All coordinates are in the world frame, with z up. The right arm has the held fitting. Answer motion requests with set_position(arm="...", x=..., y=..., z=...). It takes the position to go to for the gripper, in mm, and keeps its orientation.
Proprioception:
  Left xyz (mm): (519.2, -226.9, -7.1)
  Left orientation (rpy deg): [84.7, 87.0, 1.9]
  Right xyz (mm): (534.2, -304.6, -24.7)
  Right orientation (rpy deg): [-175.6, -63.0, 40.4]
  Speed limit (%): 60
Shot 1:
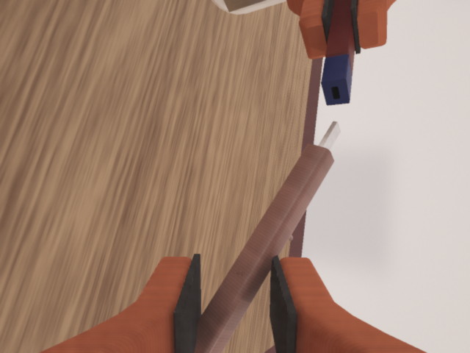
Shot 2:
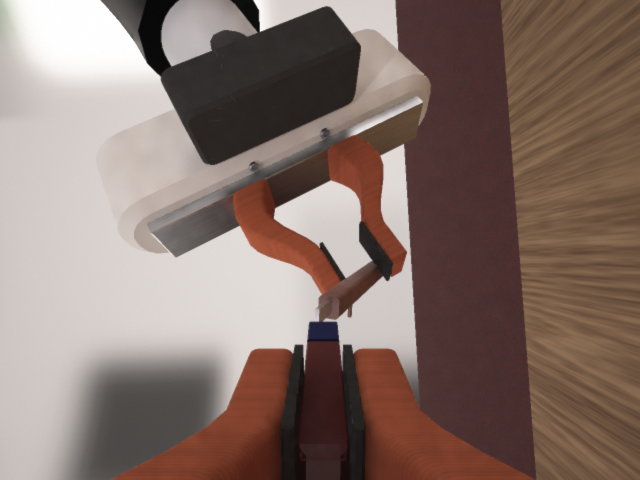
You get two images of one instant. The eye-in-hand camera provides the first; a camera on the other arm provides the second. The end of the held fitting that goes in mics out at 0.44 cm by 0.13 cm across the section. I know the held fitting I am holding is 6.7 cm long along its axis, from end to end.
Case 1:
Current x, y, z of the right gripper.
(534.2, -304.6, -24.7)
